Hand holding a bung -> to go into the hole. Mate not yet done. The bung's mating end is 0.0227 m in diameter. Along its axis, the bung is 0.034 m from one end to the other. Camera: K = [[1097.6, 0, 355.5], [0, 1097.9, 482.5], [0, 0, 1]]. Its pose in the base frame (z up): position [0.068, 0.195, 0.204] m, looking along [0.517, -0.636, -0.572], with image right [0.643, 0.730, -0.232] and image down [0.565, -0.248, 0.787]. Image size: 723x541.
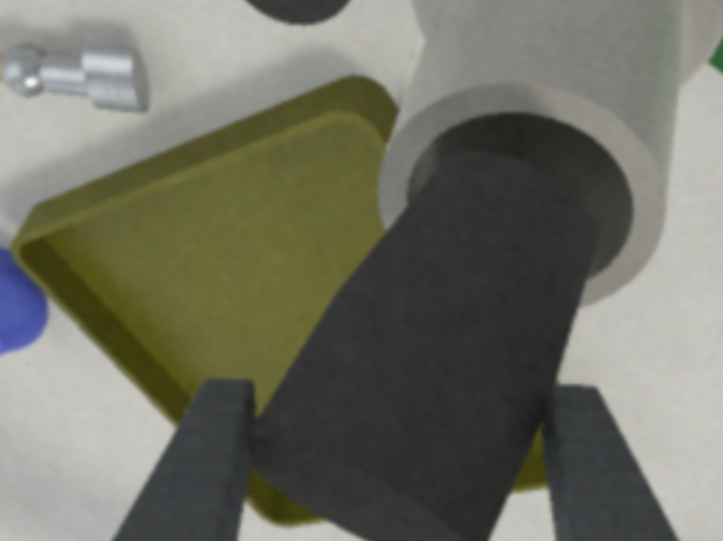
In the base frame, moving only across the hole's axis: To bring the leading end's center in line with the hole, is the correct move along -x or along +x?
+x
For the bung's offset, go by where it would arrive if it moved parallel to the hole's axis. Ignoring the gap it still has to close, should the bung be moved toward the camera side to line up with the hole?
No
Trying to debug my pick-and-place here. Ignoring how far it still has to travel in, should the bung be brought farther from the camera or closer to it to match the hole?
Farther
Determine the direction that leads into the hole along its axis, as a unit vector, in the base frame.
[0.00, 0.00, -1.00]
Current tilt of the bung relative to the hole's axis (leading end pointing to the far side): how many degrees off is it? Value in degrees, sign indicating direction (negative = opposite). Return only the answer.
-19
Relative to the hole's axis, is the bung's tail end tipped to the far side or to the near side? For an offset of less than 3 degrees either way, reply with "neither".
far side
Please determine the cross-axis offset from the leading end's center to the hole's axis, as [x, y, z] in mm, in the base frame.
[2.1, -1.8, 0.0]
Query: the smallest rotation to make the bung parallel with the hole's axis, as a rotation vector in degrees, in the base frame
[-23, -4, 0]
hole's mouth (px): [517, 210]
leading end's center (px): [515, 212]
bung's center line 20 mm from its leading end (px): [425, 381]
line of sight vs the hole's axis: 40 degrees
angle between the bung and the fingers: 40 degrees
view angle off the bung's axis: 60 degrees
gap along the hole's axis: 3.6 mm
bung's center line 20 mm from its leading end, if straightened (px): [481, 359]
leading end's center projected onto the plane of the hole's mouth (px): [520, 189]
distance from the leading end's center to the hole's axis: 2.7 mm
